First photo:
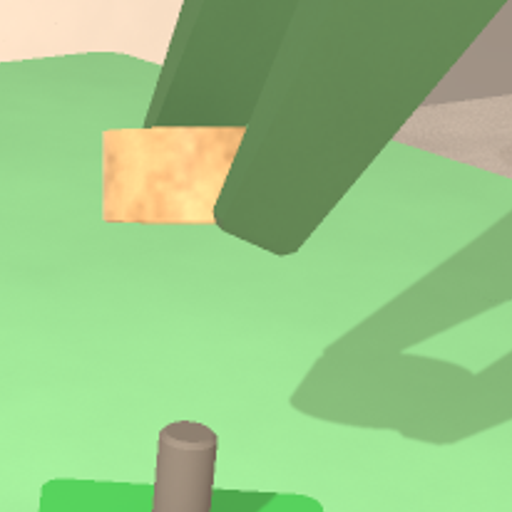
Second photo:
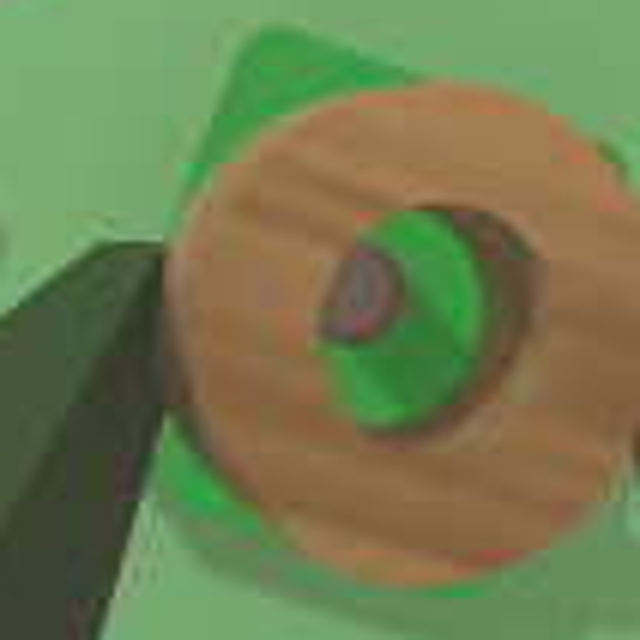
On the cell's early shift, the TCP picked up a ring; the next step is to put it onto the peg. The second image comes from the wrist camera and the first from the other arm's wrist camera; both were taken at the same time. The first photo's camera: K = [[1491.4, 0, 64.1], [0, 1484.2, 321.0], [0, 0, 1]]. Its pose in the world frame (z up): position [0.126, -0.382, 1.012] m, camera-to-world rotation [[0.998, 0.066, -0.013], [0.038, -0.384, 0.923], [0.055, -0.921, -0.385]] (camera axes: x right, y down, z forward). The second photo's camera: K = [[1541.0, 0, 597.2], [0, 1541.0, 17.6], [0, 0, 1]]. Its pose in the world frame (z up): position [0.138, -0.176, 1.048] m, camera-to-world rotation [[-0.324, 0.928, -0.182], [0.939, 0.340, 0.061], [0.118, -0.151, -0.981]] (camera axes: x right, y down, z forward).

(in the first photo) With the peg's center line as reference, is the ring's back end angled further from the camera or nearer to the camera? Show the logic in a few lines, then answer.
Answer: If it were straight, the ring would be seen about 72° from end-on
It's seen about 89° from end-on
Its back end leans 89 - 72 = 17° further from the camera, so its leading end points nearer to the camera
Final answer: Further

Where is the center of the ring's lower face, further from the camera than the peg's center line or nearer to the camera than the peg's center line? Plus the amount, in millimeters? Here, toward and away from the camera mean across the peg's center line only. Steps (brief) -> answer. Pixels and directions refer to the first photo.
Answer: Leading end at [203, 221], peg at [188, 431]
Gap along the axis ≈ 32.6 mm
Pushed straight on, it lands at [184, 422]
Its miss has a component of 8.6 px further from the camera
Scale that way ≈ 2.91 px/mm
Offset = 8.6 / 2.91 = 3.0 mm
Final answer: Further, 3.0 mm

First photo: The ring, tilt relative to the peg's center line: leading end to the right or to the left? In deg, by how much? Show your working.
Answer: Leading end at [203, 221]
10 mm back along its center line: [204, 152]
If it were straight, that would be at [209, 155]
The difference has a component of 6.2 px to the left
At about 7.02 px/mm, that's 6.2 / 7.02 = 0.9 mm
Its back end leans asin(0.9 / 10) = 5° that way, so its leading end points to the right
Final answer: Right, 5 degrees
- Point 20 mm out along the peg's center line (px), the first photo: [200, 309]
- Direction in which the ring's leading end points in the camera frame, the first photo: [0.00, 1.00, 0.09]
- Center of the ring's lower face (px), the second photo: [377, 312]
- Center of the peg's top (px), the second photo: [350, 294]
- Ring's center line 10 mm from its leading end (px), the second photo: [425, 324]
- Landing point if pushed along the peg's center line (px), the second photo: [385, 298]
